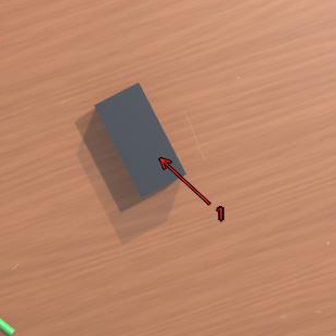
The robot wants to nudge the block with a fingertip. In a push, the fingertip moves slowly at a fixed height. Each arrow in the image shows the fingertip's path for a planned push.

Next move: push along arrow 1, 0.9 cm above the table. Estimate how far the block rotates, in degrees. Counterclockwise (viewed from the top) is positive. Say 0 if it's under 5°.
0
